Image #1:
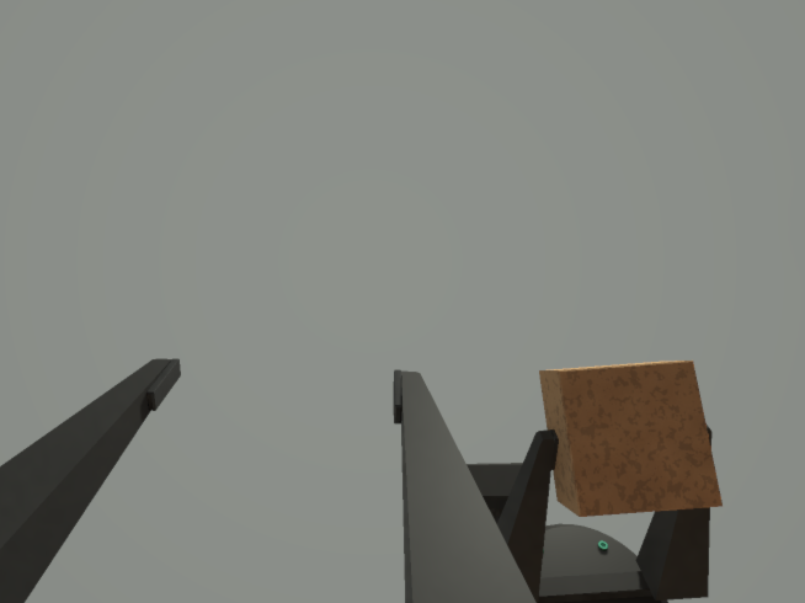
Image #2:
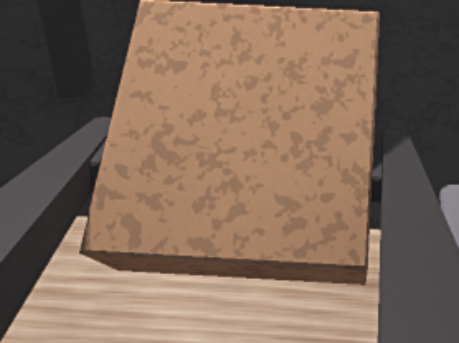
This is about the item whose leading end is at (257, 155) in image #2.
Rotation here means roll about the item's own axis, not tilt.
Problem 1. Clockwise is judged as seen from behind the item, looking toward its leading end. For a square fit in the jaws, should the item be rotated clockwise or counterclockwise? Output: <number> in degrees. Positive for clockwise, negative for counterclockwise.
0
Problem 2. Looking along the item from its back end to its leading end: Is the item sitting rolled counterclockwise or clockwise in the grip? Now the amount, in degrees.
0 degrees
